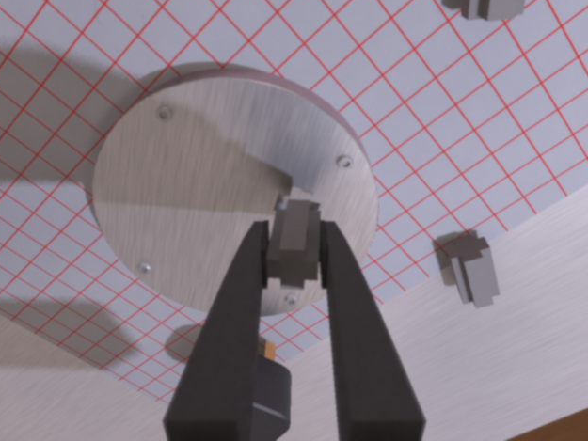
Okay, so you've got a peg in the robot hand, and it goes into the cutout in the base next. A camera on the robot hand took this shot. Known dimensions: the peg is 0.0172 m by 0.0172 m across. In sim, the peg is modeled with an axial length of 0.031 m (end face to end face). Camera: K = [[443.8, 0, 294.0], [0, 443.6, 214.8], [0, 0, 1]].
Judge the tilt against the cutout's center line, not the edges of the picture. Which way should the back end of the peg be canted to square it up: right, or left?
It should be canted right.
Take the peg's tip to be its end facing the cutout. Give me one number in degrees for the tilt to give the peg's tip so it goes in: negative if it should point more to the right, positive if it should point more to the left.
+4°
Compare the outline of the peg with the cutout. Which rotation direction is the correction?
Clockwise
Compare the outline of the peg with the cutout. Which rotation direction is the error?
Counterclockwise
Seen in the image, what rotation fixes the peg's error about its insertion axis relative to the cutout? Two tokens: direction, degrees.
clockwise 16
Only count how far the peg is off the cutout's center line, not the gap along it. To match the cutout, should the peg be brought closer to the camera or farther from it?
Farther
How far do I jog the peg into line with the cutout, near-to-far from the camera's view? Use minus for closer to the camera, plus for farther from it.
+3.2 mm
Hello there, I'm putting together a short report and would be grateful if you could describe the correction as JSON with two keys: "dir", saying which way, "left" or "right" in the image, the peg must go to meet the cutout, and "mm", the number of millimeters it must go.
{"dir": "left", "mm": 0.8}
